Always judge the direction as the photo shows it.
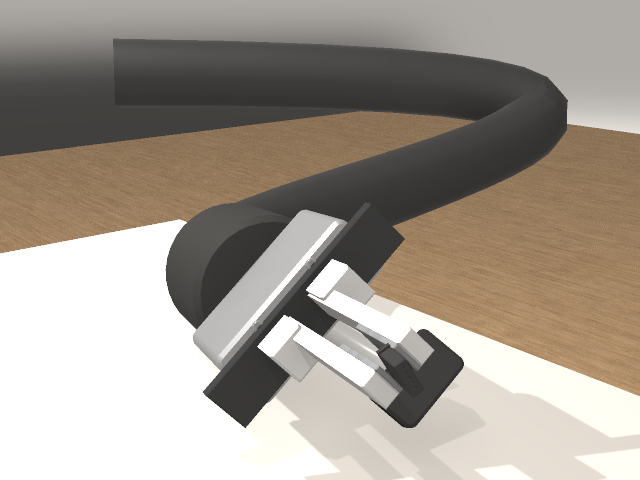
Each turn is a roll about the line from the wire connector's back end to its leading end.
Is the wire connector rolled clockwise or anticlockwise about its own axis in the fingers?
clockwise
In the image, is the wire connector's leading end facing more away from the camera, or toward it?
toward
